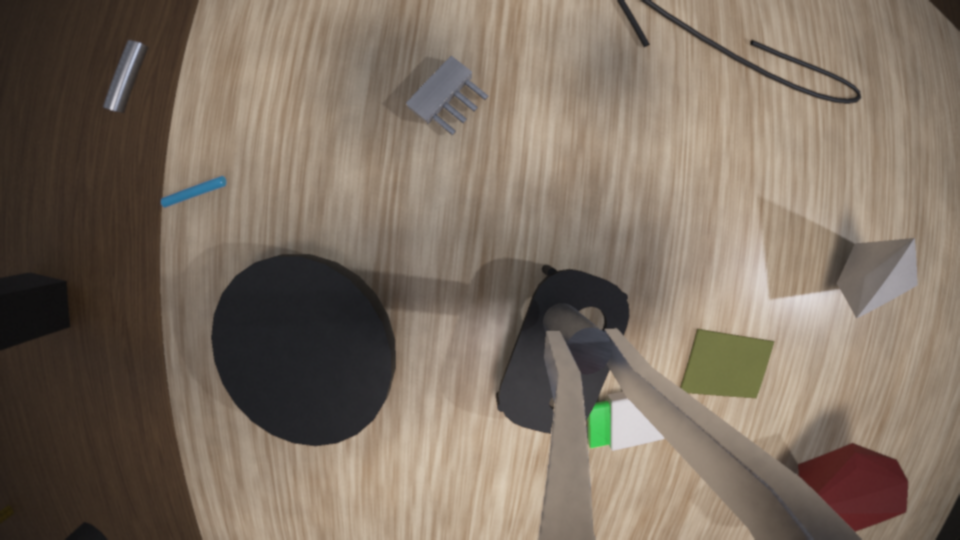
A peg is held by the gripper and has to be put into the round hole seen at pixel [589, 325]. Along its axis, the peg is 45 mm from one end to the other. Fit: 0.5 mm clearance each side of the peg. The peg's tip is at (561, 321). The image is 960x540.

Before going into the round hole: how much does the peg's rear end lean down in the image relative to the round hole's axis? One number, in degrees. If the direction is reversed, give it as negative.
-1.1

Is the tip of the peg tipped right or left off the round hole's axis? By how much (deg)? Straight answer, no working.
0.5 degrees right

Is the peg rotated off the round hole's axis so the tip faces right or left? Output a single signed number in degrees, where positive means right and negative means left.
0.5

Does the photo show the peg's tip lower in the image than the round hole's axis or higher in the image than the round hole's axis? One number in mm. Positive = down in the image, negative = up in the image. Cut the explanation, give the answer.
-5

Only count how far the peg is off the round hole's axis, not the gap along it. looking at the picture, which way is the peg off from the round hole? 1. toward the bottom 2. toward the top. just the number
2

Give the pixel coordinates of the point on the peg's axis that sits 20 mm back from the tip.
(571, 332)

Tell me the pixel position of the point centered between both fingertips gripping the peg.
(581, 343)

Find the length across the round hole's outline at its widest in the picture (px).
37

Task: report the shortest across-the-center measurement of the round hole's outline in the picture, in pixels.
34

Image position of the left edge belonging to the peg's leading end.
(543, 322)

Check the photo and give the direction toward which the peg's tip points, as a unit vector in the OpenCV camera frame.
[-0.02, -0.10, 0.99]

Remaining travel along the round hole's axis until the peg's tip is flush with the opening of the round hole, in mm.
11 mm

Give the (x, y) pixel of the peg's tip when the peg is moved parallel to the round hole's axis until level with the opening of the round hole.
(556, 315)
